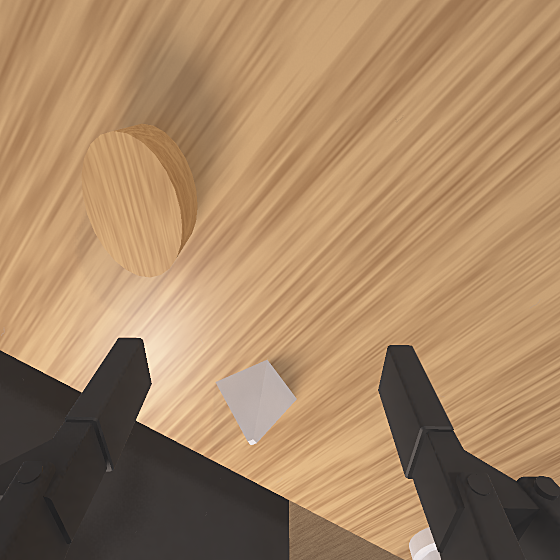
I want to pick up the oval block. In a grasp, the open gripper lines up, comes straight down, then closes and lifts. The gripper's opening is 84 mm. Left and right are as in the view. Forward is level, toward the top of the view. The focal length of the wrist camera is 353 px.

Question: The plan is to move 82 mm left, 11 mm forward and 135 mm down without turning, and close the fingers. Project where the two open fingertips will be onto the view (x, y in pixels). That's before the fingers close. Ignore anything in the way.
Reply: (91, 214) and (214, 217)

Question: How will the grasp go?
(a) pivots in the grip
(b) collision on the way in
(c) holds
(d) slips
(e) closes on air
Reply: c

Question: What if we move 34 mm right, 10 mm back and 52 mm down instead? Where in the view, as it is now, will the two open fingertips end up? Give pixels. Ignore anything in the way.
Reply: (254, 307) and (421, 311)

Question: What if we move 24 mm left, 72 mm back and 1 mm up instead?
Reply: (124, 485) and (308, 490)

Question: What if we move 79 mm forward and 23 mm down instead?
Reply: (128, 115) and (398, 123)

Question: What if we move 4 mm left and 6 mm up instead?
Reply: (130, 373) and (375, 379)
